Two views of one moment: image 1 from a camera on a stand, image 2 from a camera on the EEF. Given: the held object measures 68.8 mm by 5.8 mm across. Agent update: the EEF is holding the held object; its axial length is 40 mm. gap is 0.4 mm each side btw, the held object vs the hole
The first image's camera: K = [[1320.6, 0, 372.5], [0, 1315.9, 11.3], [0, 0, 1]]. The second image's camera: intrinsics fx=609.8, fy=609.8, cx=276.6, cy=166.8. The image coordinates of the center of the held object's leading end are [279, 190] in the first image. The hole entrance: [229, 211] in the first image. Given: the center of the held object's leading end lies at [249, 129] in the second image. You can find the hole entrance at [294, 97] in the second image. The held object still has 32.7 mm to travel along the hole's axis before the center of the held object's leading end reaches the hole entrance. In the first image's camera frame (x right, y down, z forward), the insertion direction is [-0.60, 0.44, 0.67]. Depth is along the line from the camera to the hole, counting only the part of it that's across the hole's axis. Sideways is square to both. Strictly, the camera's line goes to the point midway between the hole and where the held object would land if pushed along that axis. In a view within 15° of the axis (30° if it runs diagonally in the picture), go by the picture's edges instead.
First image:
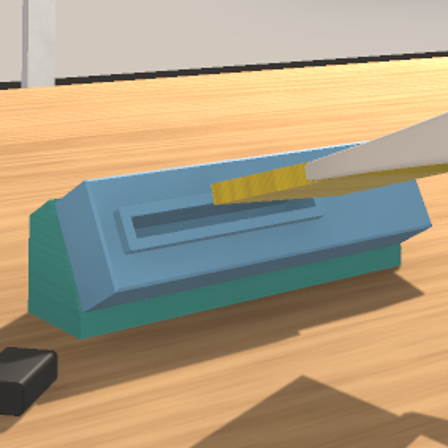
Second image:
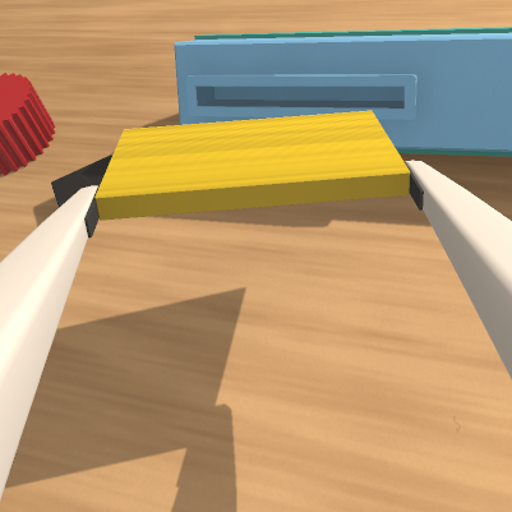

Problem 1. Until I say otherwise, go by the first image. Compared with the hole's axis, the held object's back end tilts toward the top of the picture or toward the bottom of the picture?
Down

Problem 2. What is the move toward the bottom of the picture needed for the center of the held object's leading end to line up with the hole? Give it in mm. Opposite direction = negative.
-2.9

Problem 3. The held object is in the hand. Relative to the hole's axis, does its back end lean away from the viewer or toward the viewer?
Away

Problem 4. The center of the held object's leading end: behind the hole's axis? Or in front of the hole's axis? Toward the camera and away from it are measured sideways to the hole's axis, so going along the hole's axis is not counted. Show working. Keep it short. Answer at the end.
The first image: leading end at [279, 190], hole at [229, 211]
The second image: leading end at [249, 129], hole at [294, 97]
Let g be the gap along the axis, d the offset away from the first image's camera, and s the offset downward in the first image
s ≈ 2.9 mm
In the first image it looks 15.7 mm out along the axis: 0.62 g + 0.79 d = 15.7
In the second image it looks 15.3 mm out along the axis: 0.29 g - 0.95 d + 0.15 s = 15.3
Solving: g = 32.6 mm, d = -5.7 mm
So: In front

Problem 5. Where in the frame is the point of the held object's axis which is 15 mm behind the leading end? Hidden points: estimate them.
[322, 180]

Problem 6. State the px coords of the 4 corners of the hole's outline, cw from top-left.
[131, 216], [310, 187], [316, 205], [137, 237]

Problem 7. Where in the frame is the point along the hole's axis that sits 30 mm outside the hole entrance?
[281, 177]

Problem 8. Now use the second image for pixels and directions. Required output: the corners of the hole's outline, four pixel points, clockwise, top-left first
[195, 86], [404, 87], [403, 108], [197, 106]

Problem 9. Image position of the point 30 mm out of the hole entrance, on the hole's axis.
[267, 111]

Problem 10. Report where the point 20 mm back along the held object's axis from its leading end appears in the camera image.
[252, 158]

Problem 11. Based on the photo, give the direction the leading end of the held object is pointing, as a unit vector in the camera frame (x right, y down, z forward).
[-0.07, -0.42, 0.90]

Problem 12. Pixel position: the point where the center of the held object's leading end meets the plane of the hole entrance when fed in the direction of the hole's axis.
[282, 110]

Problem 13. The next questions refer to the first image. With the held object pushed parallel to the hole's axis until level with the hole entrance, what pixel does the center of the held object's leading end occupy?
[221, 226]
